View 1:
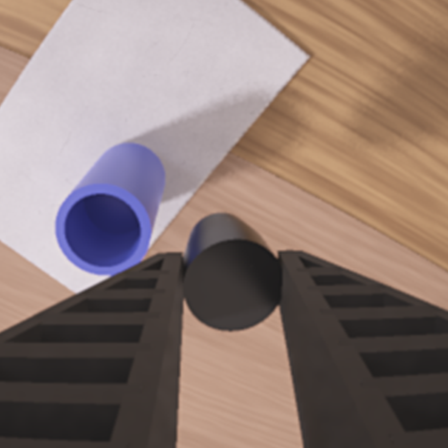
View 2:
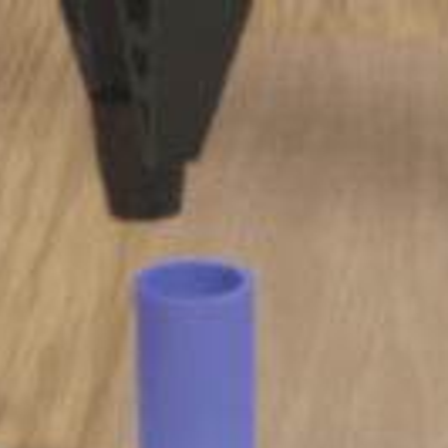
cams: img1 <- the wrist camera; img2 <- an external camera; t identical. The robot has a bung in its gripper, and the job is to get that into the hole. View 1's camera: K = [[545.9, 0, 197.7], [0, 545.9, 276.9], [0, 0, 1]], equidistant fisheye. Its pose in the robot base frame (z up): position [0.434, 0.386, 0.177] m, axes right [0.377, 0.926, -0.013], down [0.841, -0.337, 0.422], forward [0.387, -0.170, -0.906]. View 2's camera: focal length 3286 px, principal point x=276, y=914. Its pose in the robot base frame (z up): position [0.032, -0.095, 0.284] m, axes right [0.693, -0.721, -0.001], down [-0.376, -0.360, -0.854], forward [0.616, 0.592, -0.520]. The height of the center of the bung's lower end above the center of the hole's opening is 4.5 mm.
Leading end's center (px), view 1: x=220, y=243
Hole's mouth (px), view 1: x=102, y=231
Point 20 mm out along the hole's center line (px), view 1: x=85, y=263
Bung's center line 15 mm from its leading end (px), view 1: x=228, y=268
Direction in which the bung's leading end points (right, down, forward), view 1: [-0.08, -0.42, 0.91]
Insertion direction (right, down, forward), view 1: [0.01, -0.42, 0.91]
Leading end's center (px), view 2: x=145, y=212
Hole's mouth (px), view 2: x=194, y=280
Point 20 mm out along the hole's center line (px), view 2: x=193, y=182
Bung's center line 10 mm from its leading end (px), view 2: x=142, y=163
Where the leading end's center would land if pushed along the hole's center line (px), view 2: x=146, y=234
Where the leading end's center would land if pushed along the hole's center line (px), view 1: x=219, y=236
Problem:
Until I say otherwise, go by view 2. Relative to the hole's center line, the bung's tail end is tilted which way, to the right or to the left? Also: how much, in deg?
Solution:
Left, 2 degrees
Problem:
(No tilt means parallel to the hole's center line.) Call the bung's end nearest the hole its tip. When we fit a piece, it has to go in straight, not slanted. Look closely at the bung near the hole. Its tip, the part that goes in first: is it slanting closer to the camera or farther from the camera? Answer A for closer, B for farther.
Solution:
A
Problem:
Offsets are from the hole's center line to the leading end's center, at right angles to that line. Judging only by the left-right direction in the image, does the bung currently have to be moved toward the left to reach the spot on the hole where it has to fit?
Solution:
No
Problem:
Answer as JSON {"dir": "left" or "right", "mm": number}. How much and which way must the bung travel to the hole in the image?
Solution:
{"dir": "right", "mm": 9.5}
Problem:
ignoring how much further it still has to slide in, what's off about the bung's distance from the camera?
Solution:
it's too far
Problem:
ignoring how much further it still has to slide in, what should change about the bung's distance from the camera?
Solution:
make it closer
